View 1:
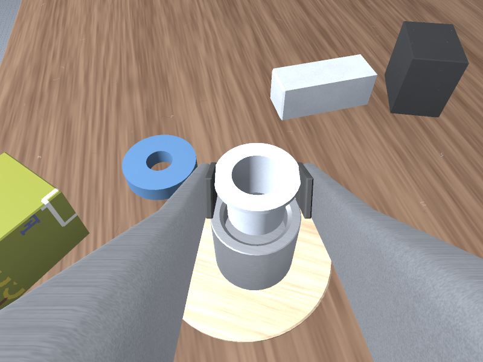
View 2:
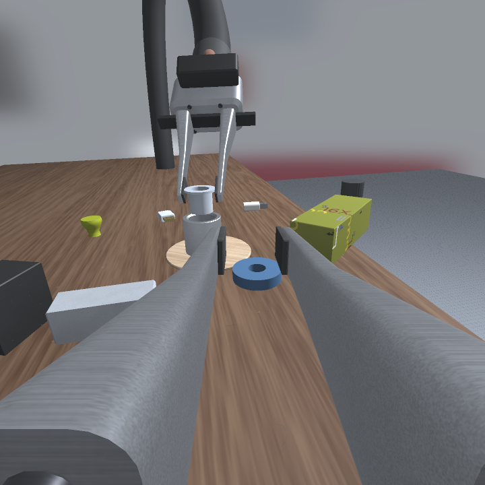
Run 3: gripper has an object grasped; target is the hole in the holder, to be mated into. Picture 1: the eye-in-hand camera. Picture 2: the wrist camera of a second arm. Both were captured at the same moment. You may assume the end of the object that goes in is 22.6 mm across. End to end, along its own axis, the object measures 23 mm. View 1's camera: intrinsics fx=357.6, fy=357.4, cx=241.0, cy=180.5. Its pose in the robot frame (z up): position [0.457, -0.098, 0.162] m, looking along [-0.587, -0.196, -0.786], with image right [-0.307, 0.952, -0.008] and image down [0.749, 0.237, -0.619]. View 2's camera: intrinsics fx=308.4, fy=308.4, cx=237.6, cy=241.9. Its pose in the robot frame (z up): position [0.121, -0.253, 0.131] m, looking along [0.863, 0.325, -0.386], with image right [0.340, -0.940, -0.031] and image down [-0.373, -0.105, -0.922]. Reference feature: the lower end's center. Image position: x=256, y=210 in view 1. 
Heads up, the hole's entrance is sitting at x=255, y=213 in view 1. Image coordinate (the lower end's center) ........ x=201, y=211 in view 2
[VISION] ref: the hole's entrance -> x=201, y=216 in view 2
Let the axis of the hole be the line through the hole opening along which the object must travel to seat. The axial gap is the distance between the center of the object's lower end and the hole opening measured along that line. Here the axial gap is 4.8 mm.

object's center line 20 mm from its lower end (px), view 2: x=200, y=191
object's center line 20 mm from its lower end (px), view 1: x=256, y=179
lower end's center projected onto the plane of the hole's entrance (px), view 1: x=255, y=217
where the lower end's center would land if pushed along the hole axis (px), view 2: x=201, y=216
